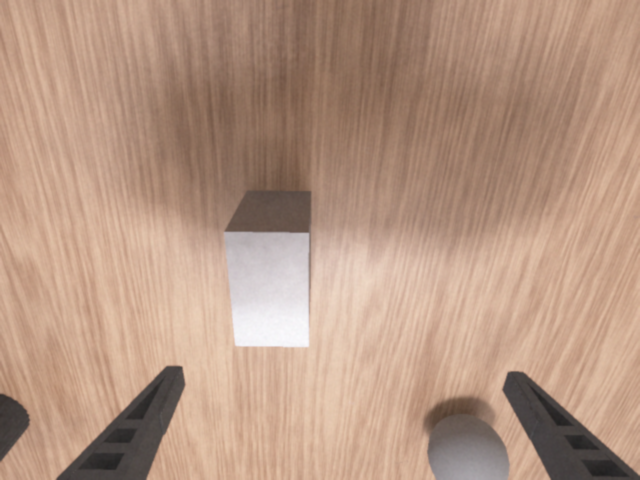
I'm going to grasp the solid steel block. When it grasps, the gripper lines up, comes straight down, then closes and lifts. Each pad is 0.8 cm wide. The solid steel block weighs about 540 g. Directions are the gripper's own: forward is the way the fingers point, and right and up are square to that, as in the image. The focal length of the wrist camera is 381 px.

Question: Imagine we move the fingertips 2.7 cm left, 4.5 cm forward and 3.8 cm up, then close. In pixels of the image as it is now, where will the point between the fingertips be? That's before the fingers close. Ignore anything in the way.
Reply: (271, 210)

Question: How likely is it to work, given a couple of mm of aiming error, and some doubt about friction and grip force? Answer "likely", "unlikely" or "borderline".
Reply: borderline

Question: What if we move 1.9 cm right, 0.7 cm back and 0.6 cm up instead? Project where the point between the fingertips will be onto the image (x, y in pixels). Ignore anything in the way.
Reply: (412, 381)

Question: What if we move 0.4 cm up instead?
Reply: (345, 369)

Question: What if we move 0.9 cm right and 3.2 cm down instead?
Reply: (367, 446)

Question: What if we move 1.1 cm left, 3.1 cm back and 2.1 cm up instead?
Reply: (306, 410)

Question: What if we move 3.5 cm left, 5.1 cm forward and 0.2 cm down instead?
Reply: (258, 290)

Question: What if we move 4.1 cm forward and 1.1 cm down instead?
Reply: (338, 323)

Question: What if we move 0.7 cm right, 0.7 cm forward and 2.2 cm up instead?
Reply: (371, 308)
